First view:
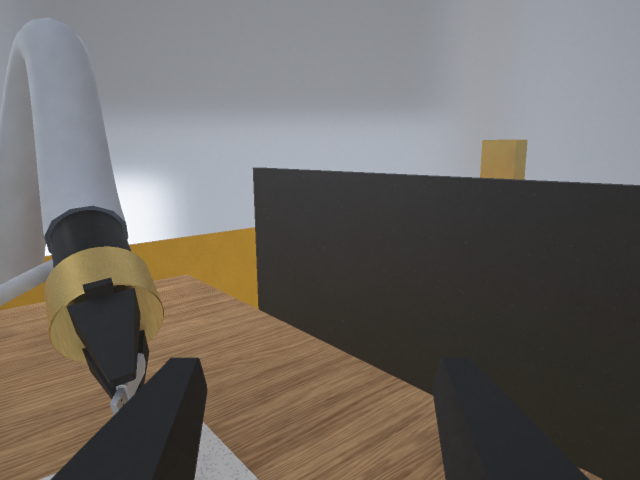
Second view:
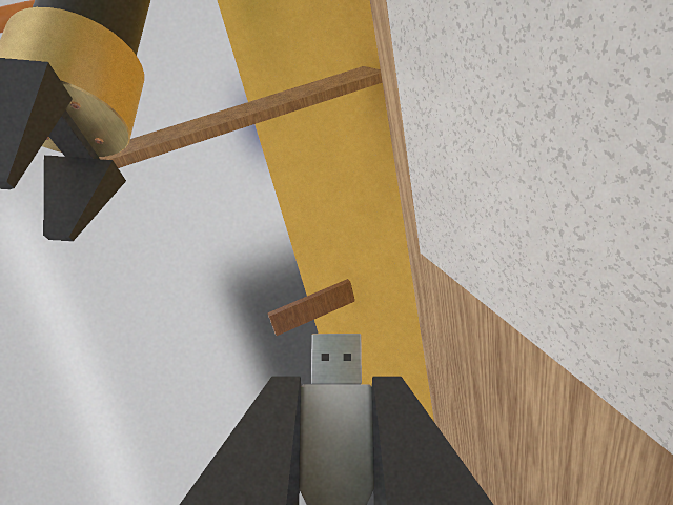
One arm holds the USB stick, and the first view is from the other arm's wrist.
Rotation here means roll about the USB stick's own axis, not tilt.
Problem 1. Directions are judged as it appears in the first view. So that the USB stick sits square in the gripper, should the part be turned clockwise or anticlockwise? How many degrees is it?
0°
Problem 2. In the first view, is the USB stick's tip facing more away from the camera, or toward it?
toward
